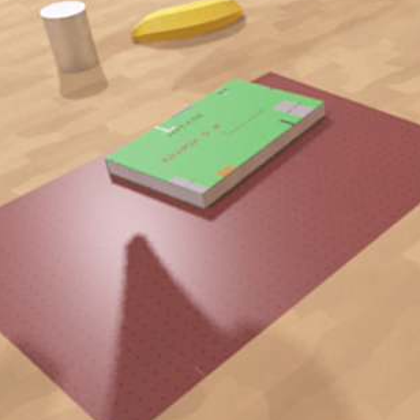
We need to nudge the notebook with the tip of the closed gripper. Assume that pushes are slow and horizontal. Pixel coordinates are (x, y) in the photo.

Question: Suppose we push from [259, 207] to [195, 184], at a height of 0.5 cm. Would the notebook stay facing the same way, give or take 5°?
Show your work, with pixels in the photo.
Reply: In the photo, it goes mostly left.
The center of mass is at [221, 135].
The push's line passes below the center of mass.
Pushing left, below the center of mass, turns it clockwise.
Answer: No.
